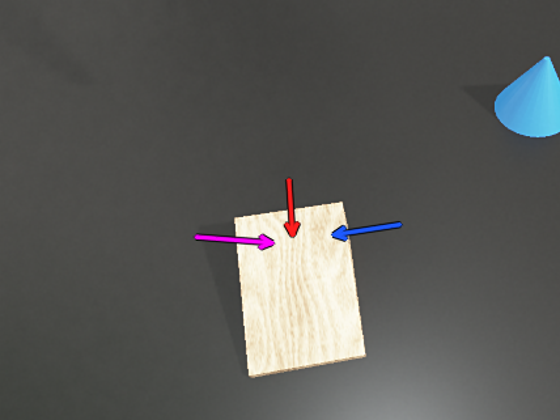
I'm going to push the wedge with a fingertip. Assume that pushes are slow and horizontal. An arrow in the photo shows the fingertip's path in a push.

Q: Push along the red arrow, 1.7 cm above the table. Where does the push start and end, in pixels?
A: From (289, 180) to (292, 234)

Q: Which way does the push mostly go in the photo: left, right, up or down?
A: down

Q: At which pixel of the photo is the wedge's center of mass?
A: (299, 272)

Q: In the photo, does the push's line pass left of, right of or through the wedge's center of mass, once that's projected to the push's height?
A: Through it

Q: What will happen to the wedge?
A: It slides along with almost no turn.
